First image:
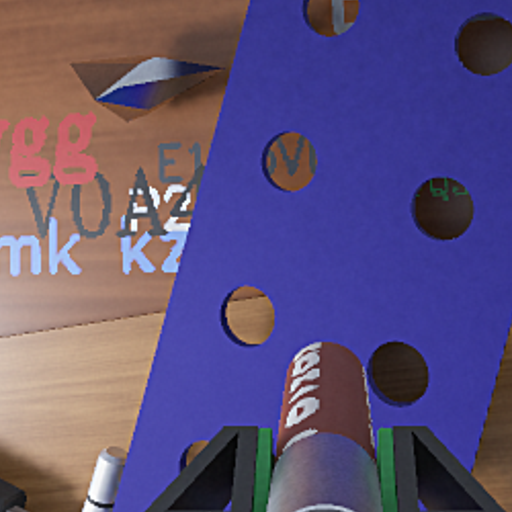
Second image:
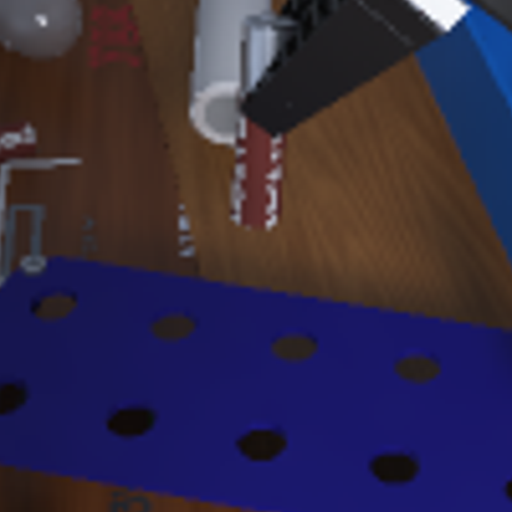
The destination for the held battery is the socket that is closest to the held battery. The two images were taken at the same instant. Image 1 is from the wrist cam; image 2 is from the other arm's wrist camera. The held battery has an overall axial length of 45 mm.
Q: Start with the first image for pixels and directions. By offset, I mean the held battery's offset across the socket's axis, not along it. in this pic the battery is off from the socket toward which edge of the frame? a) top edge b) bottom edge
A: a
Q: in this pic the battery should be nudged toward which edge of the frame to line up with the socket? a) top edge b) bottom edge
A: b
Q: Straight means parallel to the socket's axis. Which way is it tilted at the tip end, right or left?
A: left
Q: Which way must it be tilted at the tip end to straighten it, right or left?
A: right
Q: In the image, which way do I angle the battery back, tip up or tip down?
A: Tip down
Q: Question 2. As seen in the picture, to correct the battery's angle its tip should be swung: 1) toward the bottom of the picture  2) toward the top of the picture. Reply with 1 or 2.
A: 1
